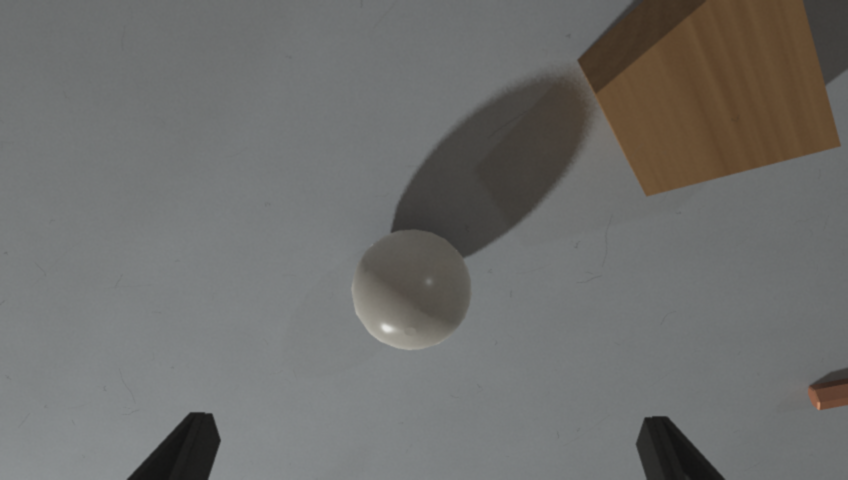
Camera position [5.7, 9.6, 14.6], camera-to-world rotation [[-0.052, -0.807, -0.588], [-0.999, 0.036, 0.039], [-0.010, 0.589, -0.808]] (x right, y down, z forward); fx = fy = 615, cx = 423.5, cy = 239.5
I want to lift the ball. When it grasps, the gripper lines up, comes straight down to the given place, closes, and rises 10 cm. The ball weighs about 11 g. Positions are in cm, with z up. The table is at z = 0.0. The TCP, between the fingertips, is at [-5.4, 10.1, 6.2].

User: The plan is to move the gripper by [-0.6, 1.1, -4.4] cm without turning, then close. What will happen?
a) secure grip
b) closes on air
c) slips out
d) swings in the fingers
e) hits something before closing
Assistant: a

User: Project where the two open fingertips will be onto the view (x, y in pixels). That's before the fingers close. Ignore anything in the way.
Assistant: [227, 309] and [551, 312]

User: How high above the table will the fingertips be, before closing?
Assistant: 1.8 cm
